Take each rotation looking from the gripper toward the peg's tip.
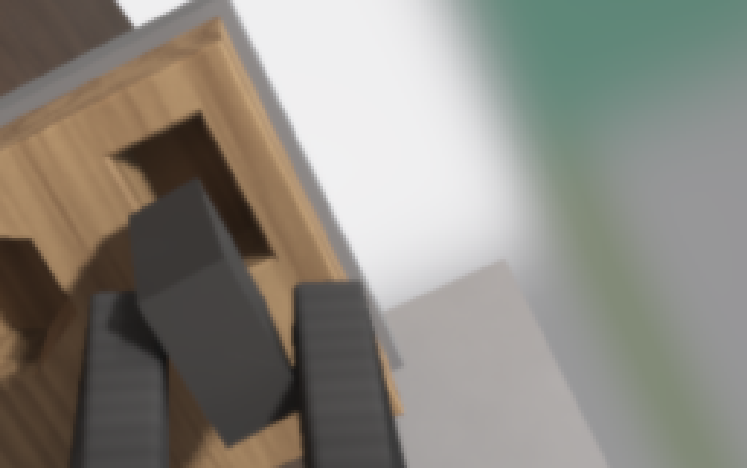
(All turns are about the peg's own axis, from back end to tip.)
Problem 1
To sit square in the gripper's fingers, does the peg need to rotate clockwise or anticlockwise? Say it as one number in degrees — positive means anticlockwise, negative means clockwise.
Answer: -25
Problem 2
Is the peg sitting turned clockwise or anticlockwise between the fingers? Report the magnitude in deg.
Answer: 25° anticlockwise
